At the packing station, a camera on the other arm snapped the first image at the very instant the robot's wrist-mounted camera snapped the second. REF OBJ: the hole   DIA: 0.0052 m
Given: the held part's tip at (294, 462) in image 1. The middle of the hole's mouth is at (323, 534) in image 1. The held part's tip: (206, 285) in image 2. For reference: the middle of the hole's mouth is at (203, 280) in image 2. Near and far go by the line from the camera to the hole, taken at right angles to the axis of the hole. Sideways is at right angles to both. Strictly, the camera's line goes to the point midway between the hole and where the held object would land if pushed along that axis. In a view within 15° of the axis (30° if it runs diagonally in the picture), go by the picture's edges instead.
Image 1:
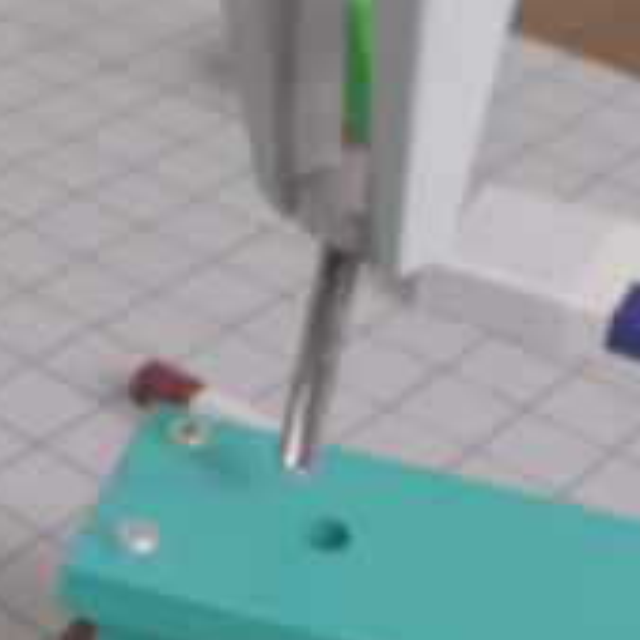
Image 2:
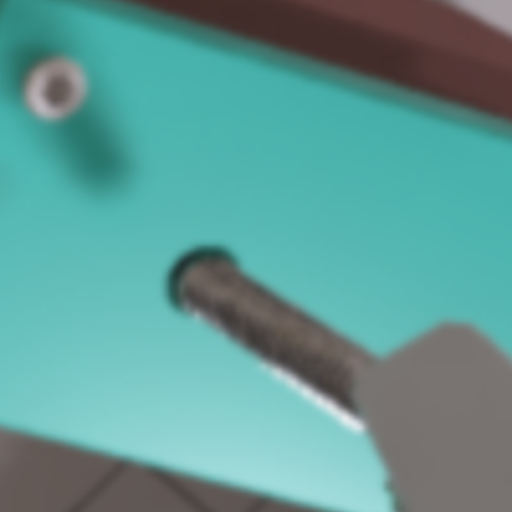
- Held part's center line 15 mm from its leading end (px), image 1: (326, 323)
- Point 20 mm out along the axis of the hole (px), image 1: (353, 357)
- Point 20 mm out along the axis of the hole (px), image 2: (369, 428)
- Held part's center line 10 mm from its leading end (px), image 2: (300, 347)
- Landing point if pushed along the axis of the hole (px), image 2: (161, 245)
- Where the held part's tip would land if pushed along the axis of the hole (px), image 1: (286, 515)
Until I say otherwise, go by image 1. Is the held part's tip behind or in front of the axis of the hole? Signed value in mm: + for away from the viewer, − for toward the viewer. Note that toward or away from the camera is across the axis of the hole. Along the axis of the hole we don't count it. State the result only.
2
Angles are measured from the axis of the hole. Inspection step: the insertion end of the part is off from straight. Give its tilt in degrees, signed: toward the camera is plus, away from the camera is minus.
4°
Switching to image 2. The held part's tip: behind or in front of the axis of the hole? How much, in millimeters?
4 mm in front
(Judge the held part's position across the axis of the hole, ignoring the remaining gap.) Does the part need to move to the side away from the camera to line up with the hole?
Yes
